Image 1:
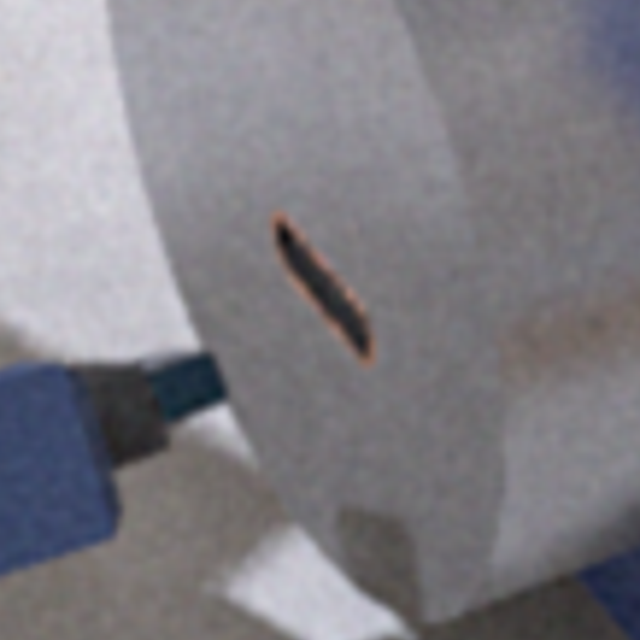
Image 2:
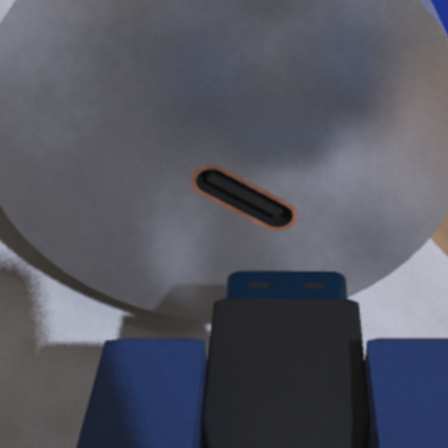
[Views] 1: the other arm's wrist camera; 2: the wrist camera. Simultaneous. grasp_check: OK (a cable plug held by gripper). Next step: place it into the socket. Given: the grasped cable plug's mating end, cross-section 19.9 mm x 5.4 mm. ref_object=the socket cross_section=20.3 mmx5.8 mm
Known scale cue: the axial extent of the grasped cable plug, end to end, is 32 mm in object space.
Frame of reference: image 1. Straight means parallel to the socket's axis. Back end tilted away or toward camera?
away

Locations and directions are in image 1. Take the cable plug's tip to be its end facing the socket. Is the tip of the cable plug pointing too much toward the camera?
Yes

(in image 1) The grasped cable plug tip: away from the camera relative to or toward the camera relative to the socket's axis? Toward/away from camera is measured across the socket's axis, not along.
toward

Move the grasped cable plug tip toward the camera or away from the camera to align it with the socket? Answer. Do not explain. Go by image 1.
away

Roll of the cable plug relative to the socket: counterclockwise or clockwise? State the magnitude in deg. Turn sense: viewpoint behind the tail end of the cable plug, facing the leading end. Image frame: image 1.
counterclockwise, 36°
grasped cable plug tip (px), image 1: (194, 375)
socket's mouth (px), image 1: (322, 288)
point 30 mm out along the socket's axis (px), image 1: (33, 386)
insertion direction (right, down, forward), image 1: [0.90, -0.33, 0.30]
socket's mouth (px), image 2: (245, 199)
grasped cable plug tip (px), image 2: (286, 280)
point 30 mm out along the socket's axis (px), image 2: (240, 333)
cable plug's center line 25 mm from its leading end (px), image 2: (285, 424)
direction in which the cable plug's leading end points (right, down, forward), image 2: [0.01, -0.60, 0.80]
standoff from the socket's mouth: 17 mm
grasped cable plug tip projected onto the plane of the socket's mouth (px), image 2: (284, 211)
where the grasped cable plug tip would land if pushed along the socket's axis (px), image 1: (358, 318)

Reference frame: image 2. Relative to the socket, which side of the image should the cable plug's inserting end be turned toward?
Left

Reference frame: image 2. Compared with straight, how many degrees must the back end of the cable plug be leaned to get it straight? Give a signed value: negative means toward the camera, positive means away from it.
-2°

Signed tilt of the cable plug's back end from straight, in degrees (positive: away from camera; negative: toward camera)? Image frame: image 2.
+2°
